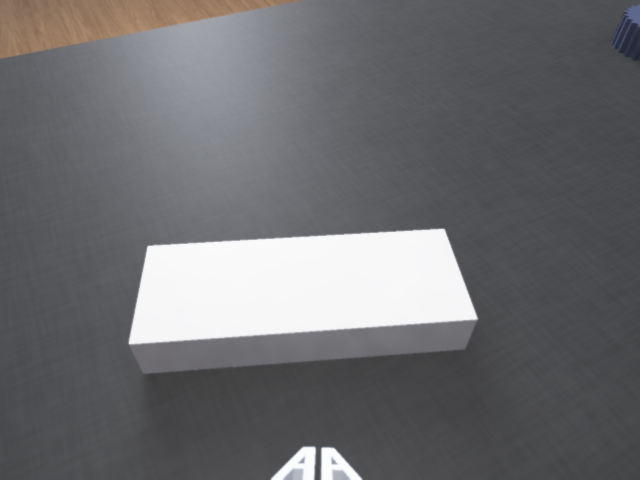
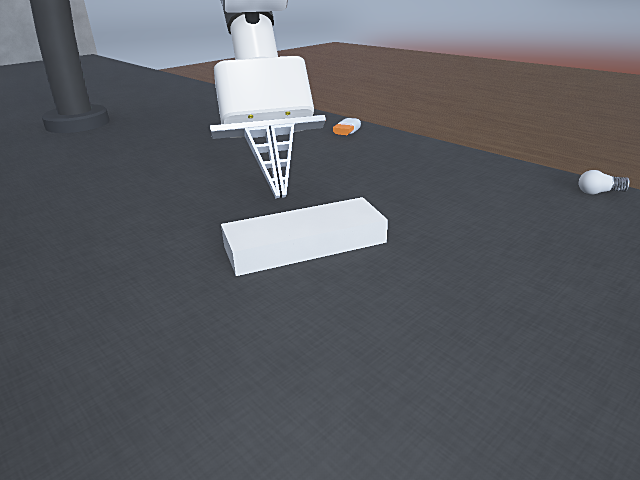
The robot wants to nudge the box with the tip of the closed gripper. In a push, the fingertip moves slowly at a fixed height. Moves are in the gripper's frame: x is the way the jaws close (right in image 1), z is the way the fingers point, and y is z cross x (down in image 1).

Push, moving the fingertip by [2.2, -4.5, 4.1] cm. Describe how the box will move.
It slides, and turns counterclockwise by about 15° (seen from above).

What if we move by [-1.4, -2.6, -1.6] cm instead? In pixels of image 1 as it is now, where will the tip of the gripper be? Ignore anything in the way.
[267, 387]

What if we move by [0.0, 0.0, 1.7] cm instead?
[318, 438]

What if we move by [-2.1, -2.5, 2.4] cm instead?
[263, 359]

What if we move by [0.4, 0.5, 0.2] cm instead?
[331, 474]
